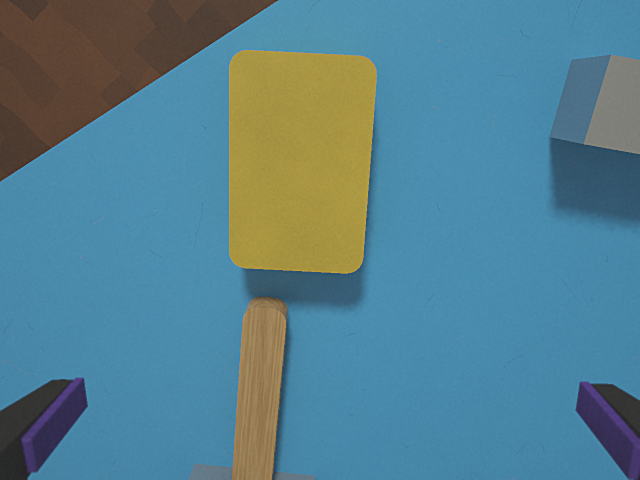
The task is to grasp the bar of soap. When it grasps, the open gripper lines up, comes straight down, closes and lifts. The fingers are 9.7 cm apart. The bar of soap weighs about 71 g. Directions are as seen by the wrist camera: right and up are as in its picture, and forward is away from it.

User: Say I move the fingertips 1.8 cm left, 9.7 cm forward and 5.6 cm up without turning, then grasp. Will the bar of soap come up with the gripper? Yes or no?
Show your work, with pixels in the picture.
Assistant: Open fingertips: (150, 172) and (404, 172)
Their height above the table: 1.1 cm
Way in: clear.
The fingers overlap it by 1.2 cm from their tips.
Width at the pads: 5.0 cm
Once gripped, the pads press on it head-on.
Weight: about 71 g
Center of mass: (300, 163), 0.4 cm horizontally from the middle of where it's gripped
The pads can hold that.
Answer: Yes
